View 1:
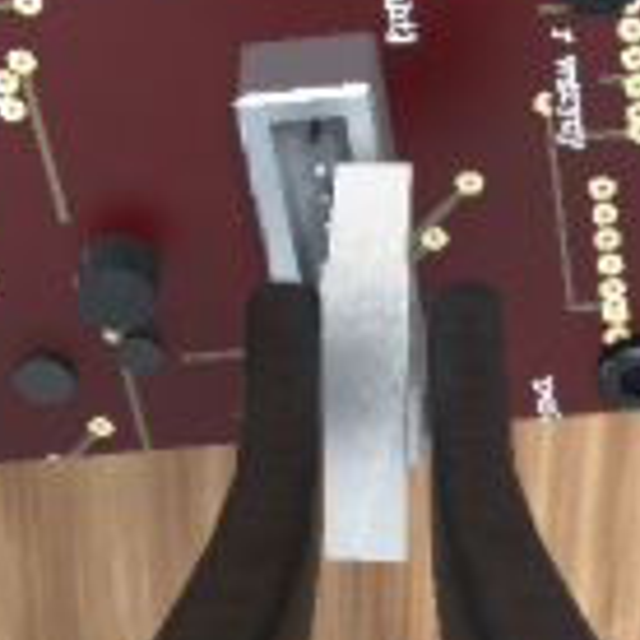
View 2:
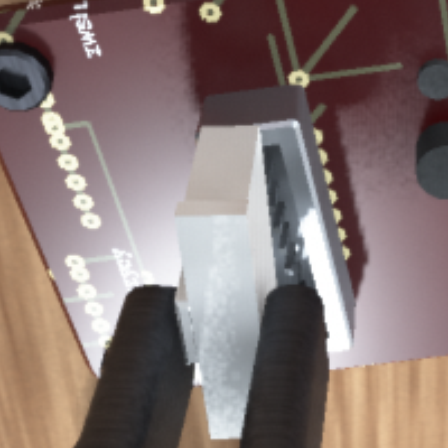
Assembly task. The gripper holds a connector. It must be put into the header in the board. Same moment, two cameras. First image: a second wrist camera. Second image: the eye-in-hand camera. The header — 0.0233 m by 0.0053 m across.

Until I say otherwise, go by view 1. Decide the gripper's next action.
Twist the connector 8 degrees counterclockwise, as seen from its rear end. Move the connector 3.0 mm left and 2.8 mm closer to the camera. Then push it straight in.
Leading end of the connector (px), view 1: (373, 293)
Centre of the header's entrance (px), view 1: (332, 253)
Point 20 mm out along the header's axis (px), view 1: (319, 448)
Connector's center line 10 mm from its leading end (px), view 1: (367, 386)
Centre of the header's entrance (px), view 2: (278, 250)
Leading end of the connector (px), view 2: (243, 230)
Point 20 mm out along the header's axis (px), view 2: (258, 403)
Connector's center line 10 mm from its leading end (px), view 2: (232, 301)
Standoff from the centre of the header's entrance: 0.7 mm
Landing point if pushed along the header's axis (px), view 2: (244, 225)
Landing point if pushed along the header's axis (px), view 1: (373, 287)

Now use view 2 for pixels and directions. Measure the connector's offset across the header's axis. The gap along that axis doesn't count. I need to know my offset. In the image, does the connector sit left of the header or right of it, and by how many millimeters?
Left of it, 3.5 mm

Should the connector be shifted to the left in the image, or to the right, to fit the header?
It should be shifted to the right.
